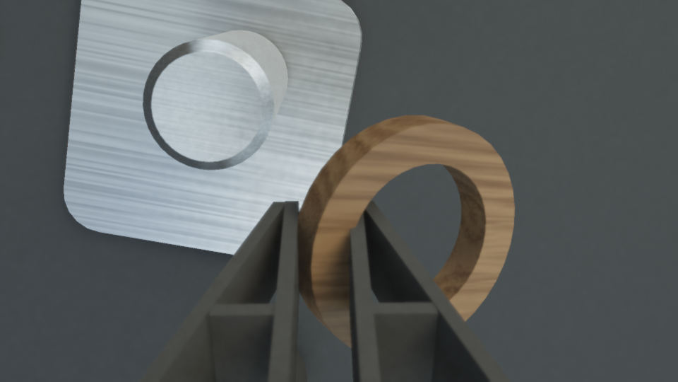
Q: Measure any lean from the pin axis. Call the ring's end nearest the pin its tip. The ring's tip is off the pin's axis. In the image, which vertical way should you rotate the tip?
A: Down

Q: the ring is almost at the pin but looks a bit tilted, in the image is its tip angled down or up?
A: its tip is angled up.

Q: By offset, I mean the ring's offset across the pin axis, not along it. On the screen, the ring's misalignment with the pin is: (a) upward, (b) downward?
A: (b) downward

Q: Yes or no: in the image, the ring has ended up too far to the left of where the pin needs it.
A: No

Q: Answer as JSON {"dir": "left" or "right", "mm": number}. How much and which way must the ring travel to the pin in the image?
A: {"dir": "left", "mm": 32}

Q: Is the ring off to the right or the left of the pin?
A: It's off to the right.

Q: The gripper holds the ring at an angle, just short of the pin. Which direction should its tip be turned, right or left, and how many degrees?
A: Right, 28 degrees

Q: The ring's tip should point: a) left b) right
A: b

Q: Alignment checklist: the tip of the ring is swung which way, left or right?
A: left
